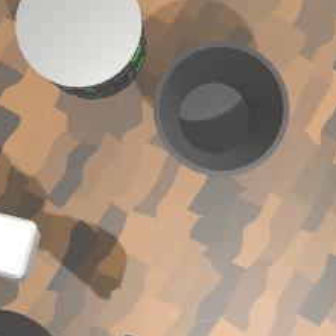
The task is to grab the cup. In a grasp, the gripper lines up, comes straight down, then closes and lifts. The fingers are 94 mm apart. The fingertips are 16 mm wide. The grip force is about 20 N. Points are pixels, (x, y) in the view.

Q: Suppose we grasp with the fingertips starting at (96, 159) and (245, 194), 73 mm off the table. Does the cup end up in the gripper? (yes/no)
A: no
